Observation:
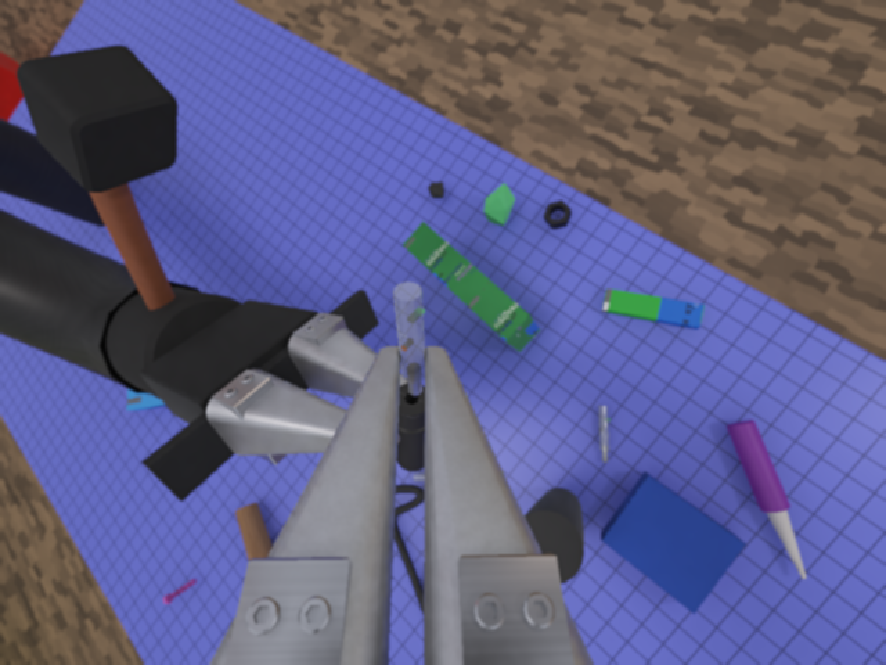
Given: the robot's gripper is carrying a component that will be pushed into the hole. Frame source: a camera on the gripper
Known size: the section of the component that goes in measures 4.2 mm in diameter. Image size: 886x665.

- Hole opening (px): (411,398)
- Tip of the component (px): (415,390)
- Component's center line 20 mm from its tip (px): (412,347)
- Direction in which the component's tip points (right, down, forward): [0.00, 0.68, 0.73]
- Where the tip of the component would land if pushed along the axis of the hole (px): (415,407)

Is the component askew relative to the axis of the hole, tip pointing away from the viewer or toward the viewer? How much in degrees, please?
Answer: 1.1 deg away

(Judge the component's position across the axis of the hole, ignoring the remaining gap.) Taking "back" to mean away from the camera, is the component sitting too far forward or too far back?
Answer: too far forward
